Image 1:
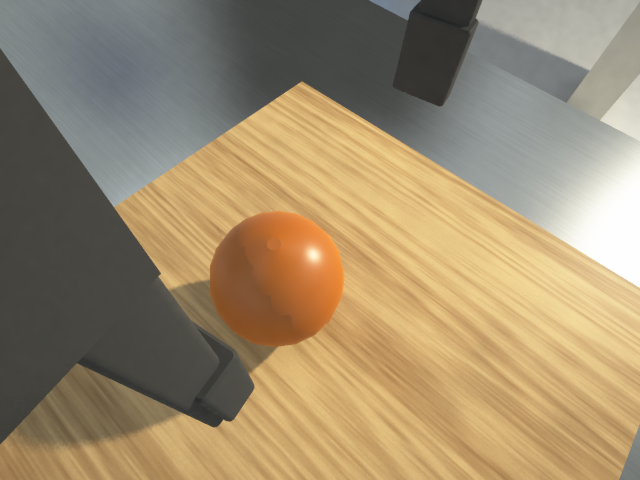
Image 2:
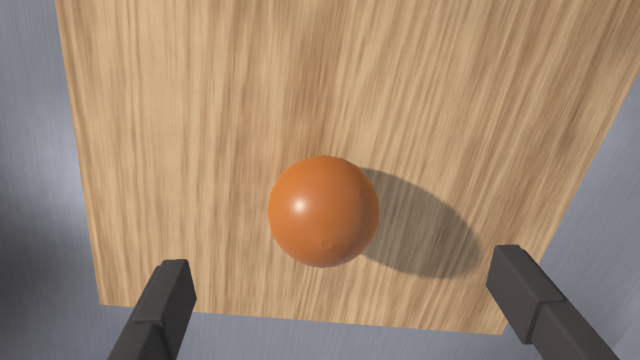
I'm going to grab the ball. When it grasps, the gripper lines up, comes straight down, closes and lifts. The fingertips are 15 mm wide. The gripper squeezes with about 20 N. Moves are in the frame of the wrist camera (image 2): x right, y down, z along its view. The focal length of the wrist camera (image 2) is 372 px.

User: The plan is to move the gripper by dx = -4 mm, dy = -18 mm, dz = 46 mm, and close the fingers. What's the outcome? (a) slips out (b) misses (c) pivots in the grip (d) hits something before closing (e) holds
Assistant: b
